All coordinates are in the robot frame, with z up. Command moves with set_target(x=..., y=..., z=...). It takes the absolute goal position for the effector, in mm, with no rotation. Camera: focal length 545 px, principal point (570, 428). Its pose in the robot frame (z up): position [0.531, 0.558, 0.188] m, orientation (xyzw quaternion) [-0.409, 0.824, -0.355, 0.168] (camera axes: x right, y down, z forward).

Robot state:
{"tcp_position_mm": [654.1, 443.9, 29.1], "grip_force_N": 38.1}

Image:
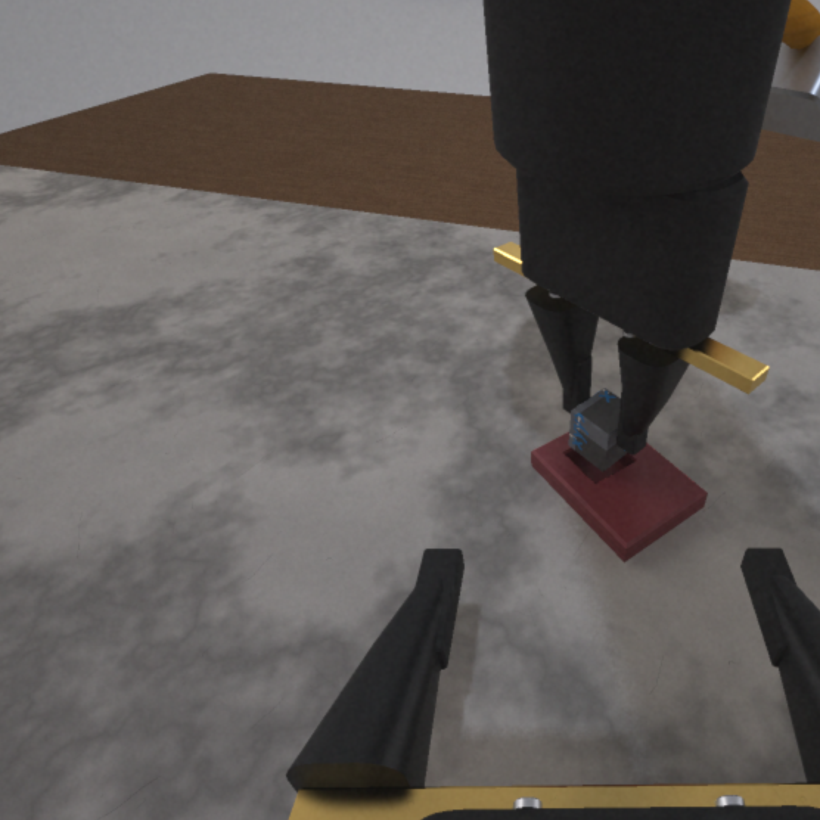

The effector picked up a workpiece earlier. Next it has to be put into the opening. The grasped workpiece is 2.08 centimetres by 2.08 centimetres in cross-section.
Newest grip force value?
38.1 N
